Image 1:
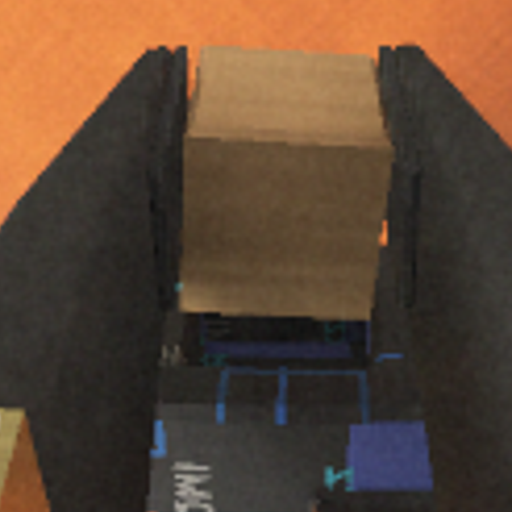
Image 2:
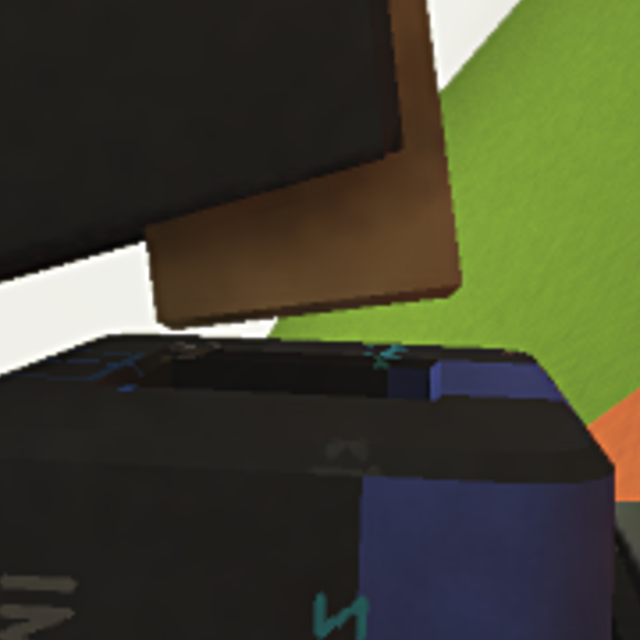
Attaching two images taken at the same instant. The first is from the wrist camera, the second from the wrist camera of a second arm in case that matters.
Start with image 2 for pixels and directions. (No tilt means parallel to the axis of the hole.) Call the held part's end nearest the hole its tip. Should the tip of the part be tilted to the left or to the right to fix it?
The tip should be tilted to the left.
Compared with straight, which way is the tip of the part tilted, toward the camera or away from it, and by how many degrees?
Away from the camera, 4°
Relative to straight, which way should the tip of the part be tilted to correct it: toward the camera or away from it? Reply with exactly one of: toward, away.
toward
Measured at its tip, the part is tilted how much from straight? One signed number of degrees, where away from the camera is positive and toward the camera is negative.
+4°
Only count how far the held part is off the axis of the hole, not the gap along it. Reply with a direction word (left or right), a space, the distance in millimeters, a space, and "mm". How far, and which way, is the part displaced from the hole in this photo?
right 2.3 mm
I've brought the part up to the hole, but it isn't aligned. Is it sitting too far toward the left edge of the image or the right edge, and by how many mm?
The right edge, 2.3 mm
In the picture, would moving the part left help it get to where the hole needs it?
Yes
